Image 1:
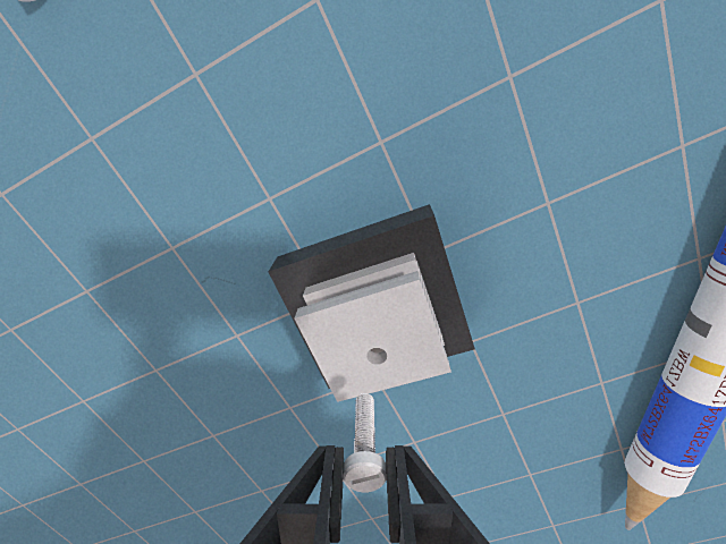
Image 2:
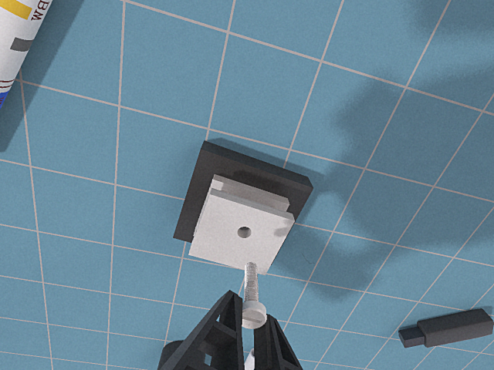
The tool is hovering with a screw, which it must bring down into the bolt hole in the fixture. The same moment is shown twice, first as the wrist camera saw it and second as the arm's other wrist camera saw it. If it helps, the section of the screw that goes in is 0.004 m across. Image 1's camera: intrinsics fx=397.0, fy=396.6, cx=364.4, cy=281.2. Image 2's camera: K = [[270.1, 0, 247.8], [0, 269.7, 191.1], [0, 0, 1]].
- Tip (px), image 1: (364,399)
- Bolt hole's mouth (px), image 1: (376,356)
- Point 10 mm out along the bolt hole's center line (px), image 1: (376,382)
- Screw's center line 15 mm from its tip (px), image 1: (364,457)
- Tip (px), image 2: (250,266)
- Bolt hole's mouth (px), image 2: (244,232)
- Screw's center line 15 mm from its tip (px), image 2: (251,305)
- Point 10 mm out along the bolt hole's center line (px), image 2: (244,250)
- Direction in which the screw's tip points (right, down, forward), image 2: [0.00, -0.44, 0.90]
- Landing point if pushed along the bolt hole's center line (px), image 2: (249,236)
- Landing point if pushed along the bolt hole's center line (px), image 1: (367,356)
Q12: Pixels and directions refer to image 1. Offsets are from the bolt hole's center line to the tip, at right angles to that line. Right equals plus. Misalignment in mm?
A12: -2.5 mm
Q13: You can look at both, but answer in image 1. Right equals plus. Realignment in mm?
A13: 2.5 mm
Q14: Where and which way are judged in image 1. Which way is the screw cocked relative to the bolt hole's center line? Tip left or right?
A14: Left
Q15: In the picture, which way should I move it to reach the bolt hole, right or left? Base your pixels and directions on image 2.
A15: left
